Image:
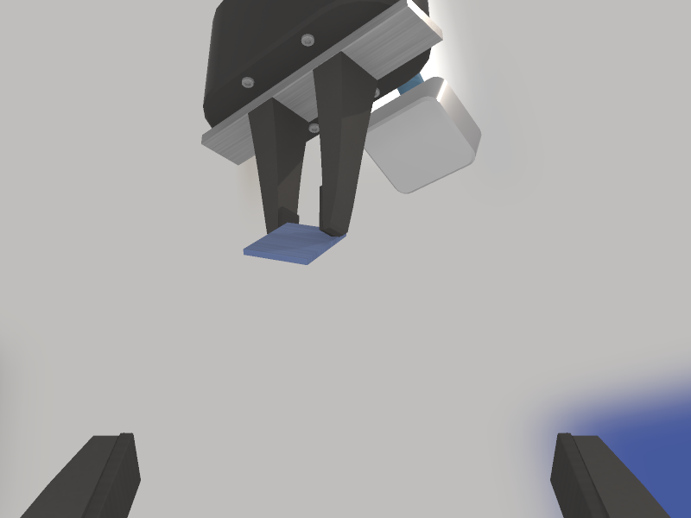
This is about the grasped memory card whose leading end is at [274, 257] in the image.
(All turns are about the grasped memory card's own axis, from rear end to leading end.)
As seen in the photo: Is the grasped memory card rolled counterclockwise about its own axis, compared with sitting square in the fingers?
No
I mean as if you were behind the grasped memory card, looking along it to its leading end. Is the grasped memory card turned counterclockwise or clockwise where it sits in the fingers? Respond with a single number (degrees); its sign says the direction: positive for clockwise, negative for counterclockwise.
-31
